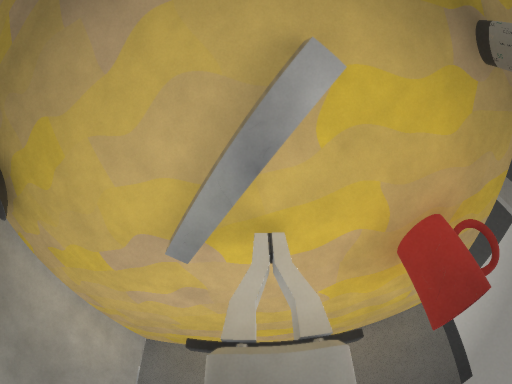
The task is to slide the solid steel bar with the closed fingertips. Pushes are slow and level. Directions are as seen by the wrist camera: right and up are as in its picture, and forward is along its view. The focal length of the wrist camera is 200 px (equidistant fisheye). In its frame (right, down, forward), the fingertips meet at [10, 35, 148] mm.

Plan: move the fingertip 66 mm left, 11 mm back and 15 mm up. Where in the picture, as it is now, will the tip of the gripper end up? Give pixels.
[179, 220]

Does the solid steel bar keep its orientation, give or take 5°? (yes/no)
no
